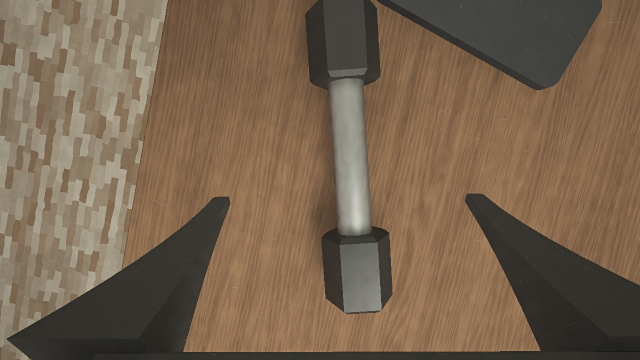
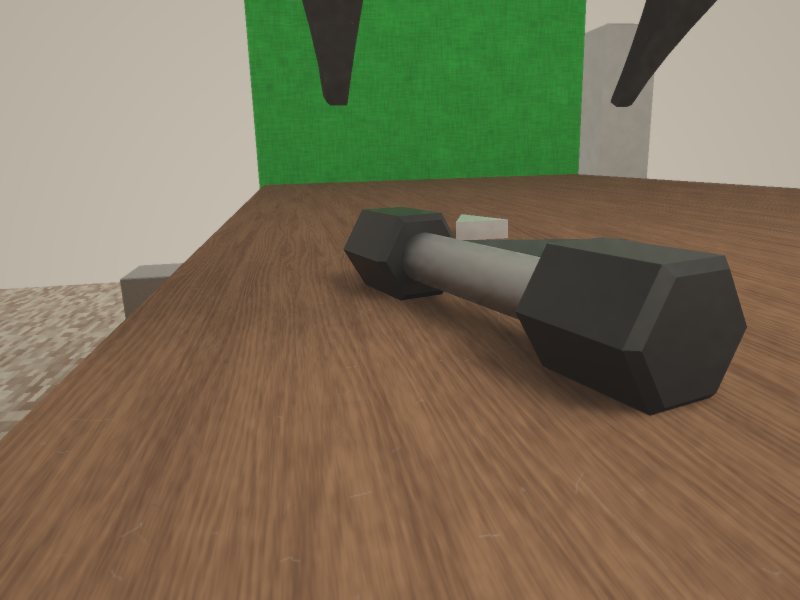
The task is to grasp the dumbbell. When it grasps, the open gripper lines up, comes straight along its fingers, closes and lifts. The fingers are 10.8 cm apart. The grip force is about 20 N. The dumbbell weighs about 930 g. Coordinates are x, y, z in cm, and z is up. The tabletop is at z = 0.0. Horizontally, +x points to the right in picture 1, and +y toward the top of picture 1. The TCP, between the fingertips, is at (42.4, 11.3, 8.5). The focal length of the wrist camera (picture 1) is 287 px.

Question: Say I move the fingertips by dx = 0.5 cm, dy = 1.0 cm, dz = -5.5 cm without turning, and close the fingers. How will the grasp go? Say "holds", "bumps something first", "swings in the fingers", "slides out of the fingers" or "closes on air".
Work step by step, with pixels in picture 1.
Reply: Open fingertips: (265, 172) and (432, 170)
Their height above the table: 3.0 cm
Way in: clear.
The fingers overlap it by 0.3 cm from their tips.
They meet a corner or a slope.
That's too steep for friction to hold.
Answer: slides out of the fingers
